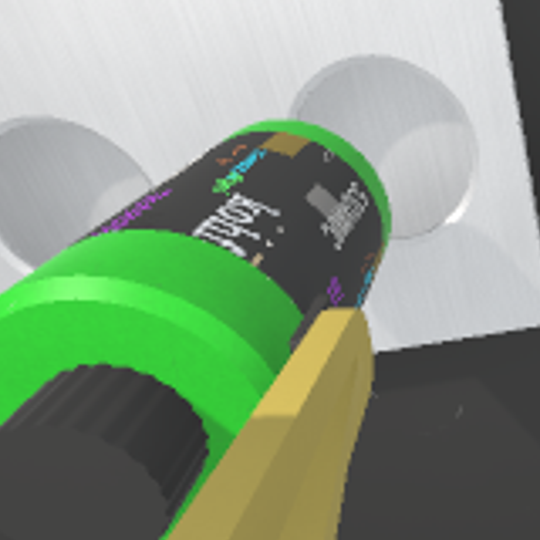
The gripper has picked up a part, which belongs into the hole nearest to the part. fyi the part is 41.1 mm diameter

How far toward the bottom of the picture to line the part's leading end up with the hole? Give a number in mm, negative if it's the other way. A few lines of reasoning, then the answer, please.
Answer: Leading end at x=300, y=210, hole at x=382, y=158
Gap along the axis ≈ 30.1 mm
Pushed straight in, it lands at x=331, y=173
Its miss has a component of 14.3 px toward the bottom of the picture
Scale that way ≈ 3.83 px/mm
Offset = 14.3 / 3.83 = 3.7 mm
Answer: -3.7

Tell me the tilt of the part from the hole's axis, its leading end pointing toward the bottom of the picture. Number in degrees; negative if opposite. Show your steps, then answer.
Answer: Leading end at x=300, y=210
50 mm back along its center line: x=219, y=312
If it were straight, that would be at x=220, y=310
The difference has a component of 2.4 px toward the bottom of the picture
At about 5.62 px/mm, that's 2.4 / 5.62 = 0.4 mm
Its back end leans asin(0.4 / 50) = 0° that way
Answer: 0

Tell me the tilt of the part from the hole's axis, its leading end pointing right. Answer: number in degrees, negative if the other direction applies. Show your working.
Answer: Leading end at x=300, y=210
50 mm back along its center line: x=219, y=312
If it were straight, that would be at x=220, y=310
The difference has a component of 1.4 px left
At about 6.18 px/mm, that's 1.4 / 6.18 = 0.2 mm
Its back end leans asin(0.2 / 50) = 0° that way
Answer: 0
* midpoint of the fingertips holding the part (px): x=187, y=342
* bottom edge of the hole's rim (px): x=392, y=241
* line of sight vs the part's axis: 25°
